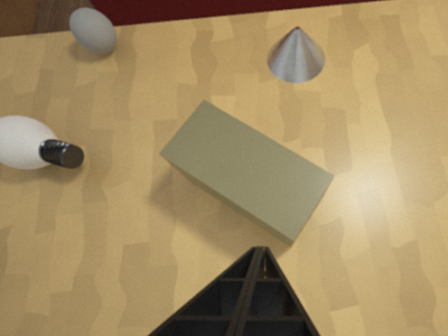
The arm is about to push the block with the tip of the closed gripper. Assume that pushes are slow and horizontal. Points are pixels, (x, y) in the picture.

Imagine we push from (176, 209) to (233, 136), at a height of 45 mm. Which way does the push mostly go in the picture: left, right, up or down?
up

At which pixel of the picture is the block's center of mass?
(250, 179)

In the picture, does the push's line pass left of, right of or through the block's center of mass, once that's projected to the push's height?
Left of it

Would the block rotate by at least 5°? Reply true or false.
true
